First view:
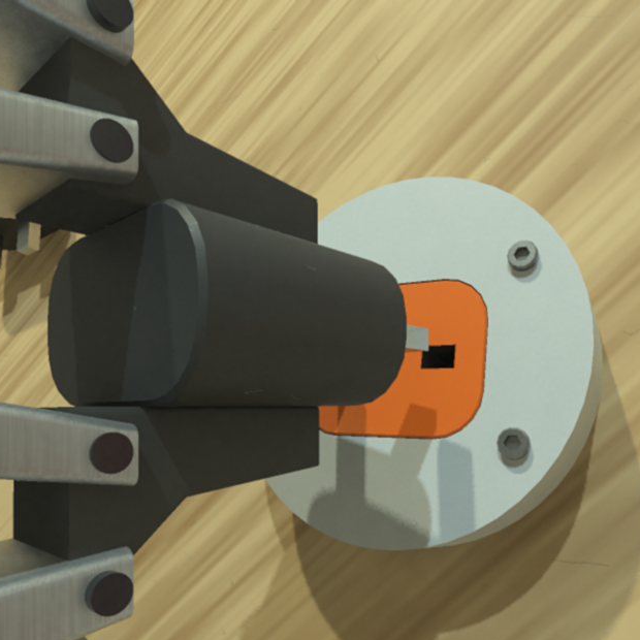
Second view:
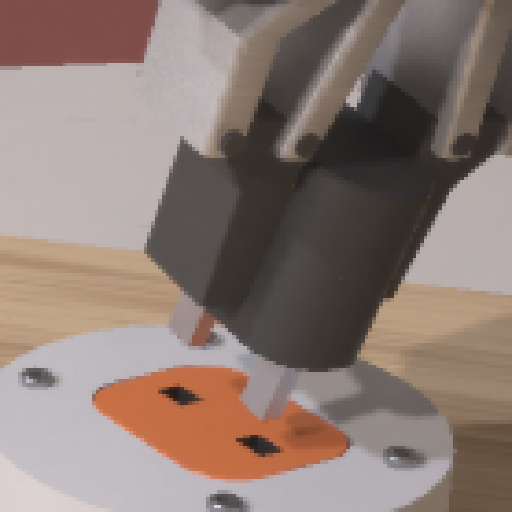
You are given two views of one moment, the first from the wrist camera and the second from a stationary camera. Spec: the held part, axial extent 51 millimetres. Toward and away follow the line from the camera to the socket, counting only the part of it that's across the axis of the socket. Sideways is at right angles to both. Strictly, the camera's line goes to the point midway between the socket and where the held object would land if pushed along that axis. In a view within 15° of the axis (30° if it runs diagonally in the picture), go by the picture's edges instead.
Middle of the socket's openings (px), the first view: (389, 358)
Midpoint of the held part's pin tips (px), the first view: (370, 346)
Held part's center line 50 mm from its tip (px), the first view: (115, 314)
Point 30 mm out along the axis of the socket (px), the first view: (311, 310)
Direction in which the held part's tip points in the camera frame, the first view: [0.63, 0.01, 0.77]
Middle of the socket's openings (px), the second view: (219, 419)
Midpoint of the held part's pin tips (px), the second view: (221, 374)
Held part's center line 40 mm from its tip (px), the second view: (304, 183)
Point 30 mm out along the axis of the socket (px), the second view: (229, 265)
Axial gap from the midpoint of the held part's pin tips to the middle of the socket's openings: 8.9 mm
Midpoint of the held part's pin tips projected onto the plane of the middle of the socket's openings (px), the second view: (218, 419)
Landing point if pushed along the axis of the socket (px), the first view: (389, 358)

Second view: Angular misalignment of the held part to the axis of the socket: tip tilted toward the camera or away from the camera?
Away

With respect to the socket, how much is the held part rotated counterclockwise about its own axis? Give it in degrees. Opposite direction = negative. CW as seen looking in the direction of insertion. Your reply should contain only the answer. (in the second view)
0

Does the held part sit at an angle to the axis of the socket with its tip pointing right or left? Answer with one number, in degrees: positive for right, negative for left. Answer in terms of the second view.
-17

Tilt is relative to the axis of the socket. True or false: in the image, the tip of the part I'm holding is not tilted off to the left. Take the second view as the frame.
False

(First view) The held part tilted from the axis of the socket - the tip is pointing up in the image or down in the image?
Up

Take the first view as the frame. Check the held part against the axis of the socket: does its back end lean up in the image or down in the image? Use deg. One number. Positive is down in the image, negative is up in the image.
+16
